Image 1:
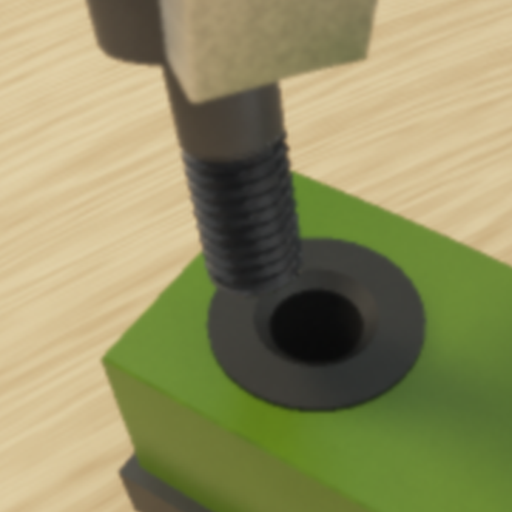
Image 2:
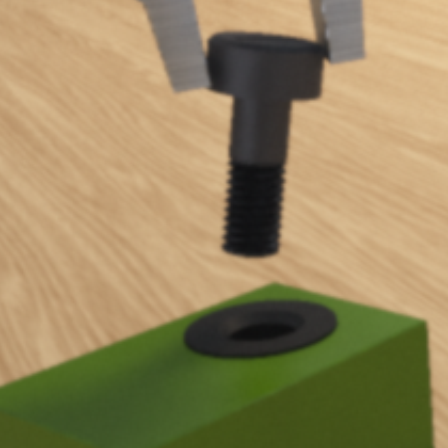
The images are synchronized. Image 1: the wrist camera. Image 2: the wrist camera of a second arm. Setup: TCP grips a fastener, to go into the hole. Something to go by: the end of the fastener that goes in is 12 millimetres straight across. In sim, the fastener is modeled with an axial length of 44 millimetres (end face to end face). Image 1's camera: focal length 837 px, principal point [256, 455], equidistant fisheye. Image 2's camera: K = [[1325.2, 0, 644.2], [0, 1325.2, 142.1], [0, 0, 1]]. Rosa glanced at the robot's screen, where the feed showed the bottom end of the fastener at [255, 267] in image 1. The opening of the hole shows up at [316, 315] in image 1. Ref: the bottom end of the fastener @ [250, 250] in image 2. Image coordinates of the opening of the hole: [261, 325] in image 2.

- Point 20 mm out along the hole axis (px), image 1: [315, 209]
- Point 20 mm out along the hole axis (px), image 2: [253, 230]
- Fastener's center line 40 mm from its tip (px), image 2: [266, 57]
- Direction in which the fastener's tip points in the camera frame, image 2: [-0.13, 0.98, 0.16]
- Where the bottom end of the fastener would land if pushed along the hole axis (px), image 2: [255, 312]
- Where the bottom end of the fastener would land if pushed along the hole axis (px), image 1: [261, 334]

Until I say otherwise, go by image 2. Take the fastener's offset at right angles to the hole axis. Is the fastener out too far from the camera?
Yes

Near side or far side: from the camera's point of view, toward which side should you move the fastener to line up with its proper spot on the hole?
Near side

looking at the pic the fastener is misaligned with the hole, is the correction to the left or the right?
to the right

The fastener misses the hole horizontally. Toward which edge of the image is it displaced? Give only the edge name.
left

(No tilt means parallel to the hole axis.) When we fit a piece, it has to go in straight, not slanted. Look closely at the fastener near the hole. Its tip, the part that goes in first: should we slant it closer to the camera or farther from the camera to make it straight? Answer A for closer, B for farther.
B

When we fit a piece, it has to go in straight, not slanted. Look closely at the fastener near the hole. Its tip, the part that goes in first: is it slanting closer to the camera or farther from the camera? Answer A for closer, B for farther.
A

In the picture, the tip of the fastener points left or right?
left

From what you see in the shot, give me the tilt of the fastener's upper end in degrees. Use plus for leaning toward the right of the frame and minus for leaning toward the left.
9°

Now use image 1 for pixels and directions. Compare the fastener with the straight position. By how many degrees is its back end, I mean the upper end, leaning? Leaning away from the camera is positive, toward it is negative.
+8°

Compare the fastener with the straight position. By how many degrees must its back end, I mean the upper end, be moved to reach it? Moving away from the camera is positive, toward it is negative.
-8°
